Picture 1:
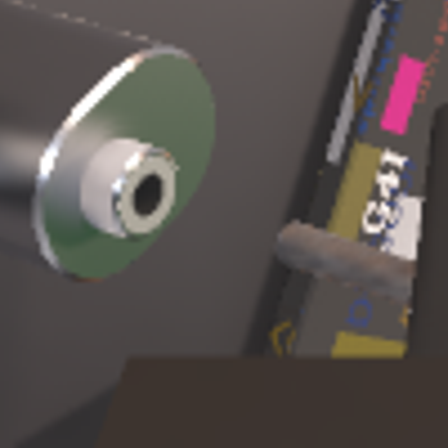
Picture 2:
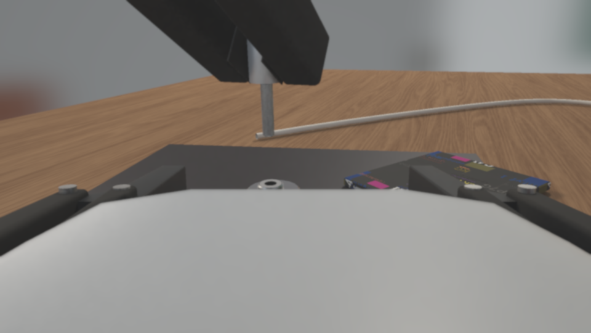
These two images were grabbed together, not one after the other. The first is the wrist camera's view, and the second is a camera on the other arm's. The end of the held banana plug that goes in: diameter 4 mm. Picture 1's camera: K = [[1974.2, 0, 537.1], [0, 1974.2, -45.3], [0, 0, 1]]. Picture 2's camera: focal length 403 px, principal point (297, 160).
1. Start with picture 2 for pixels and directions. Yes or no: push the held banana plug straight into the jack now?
Yes. It's lined up and straight, so push it straight in.
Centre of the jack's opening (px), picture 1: (147, 195)
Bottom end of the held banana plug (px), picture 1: (285, 241)
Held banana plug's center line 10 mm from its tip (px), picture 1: (372, 270)
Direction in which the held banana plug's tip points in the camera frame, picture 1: [-0.84, -0.19, 0.51]
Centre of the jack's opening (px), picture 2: (270, 183)
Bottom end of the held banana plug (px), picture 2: (268, 135)
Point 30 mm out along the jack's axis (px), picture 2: (266, 97)
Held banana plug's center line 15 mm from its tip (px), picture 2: (266, 91)
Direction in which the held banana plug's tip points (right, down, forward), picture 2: [0.02, 0.95, 0.32]
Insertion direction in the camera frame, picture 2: [0.02, 0.95, 0.32]
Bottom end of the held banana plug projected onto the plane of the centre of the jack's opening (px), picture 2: (270, 183)
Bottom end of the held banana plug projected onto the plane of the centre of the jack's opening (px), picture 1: (148, 194)
